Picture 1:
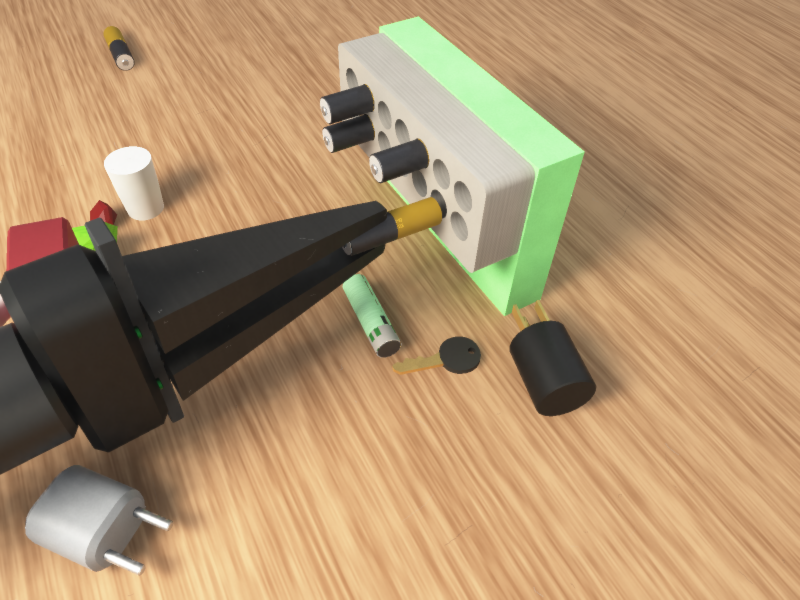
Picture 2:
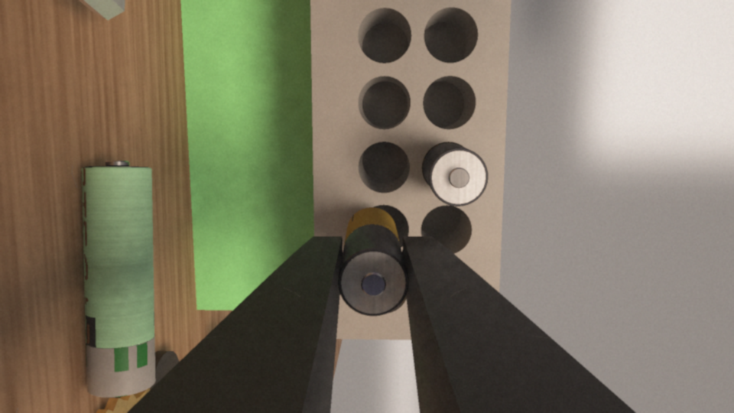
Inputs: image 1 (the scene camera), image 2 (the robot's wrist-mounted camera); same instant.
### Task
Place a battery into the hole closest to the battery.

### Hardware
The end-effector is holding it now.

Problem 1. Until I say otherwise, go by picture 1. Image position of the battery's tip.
x=434, y=210
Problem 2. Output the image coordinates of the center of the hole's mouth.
x=438, y=203
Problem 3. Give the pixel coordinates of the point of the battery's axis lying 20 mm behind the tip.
x=400, y=222
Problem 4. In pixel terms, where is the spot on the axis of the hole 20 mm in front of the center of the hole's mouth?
x=403, y=217
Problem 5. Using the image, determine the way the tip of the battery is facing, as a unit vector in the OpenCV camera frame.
[0.87, -0.35, 0.36]
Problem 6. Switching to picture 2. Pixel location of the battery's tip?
x=371, y=231
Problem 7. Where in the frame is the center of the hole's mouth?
x=383, y=229
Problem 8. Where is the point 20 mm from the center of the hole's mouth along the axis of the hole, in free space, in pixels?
x=382, y=245
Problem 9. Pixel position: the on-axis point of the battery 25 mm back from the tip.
x=372, y=252
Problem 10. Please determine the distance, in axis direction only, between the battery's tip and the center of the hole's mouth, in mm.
2
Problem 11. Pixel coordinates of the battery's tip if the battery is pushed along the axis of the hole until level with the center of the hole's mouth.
x=371, y=229
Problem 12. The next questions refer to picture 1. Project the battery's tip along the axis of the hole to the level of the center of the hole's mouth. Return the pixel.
x=438, y=209
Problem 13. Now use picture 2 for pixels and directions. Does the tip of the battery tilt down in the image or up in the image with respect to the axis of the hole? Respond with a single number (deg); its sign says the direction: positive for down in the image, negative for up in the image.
0
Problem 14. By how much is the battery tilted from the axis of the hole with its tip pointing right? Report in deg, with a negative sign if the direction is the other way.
-2
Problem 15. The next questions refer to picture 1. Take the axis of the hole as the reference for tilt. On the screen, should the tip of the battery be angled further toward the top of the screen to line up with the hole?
Yes
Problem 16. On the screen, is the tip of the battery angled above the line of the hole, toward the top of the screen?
No
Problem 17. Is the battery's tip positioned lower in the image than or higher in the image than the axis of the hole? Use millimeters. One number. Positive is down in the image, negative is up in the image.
+2
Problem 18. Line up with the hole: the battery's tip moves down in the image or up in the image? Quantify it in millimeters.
2 mm up
